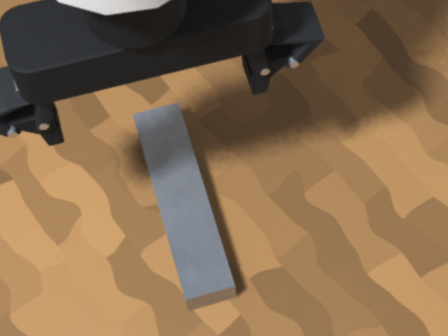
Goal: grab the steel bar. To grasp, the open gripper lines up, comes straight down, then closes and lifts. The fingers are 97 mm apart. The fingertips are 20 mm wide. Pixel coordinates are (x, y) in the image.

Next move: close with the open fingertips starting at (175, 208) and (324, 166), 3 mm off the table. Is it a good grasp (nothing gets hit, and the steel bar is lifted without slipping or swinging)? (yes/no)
no
